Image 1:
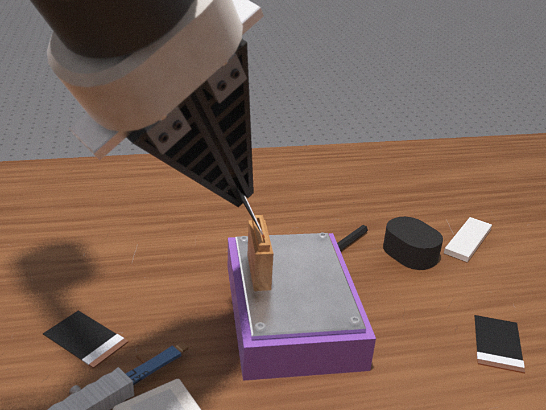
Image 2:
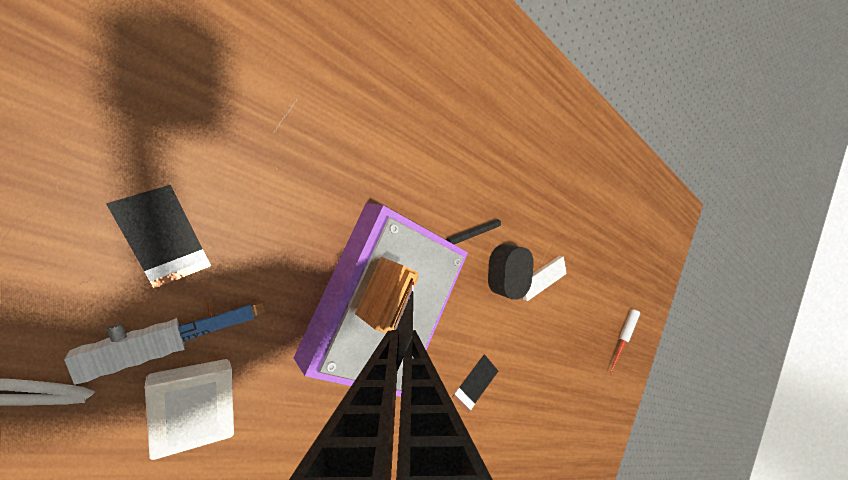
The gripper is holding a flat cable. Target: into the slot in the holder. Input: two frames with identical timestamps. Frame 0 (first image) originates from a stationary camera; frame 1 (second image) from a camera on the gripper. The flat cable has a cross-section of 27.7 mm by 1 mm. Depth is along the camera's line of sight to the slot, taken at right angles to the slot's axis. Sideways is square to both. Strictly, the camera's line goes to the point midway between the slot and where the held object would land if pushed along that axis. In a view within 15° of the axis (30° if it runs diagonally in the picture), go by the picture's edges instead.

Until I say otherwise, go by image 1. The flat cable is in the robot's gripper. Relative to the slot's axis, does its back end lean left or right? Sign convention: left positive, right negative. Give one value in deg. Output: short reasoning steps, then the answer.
Tip at (256, 220)
30 mm back along its center line: (241, 195)
If it were straight, that would be at (257, 176)
The difference has a component of 15.1 px left
At about 1.73 px/mm, that's 15.1 / 1.73 = 8.7 mm
Its back end leans asin(8.7 / 30) = 17° that way, so its tip points right
=> 17
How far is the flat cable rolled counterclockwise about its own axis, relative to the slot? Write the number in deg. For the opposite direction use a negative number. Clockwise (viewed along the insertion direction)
11
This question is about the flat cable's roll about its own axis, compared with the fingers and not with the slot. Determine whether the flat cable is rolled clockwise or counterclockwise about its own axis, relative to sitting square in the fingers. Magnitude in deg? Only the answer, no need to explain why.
clockwise, 20°
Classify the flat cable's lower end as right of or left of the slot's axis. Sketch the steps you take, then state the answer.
Tip at (256, 220), slot at (260, 229)
Gap along the axis ≈ 6.7 mm
Pushed straight in, it lands at (255, 229)
Its miss has a component of 5.1 px left
Scale that way ≈ 1.62 px/mm
Offset = 5.1 / 1.62 = 3.1 mm
=> left
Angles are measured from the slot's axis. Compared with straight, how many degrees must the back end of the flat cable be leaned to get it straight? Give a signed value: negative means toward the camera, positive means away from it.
+29°
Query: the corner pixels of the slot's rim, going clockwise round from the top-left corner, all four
(256, 217), (259, 217), (265, 242), (262, 242)
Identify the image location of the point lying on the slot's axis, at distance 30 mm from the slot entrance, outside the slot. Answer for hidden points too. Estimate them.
(262, 187)
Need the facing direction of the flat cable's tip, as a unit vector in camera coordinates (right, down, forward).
[0.25, 0.49, 0.84]
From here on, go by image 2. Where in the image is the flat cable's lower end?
(403, 303)
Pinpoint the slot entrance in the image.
(401, 302)
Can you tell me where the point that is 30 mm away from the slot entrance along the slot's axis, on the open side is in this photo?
(433, 320)
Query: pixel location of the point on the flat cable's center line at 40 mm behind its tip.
(401, 353)
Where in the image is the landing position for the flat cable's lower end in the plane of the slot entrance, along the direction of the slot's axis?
(397, 300)
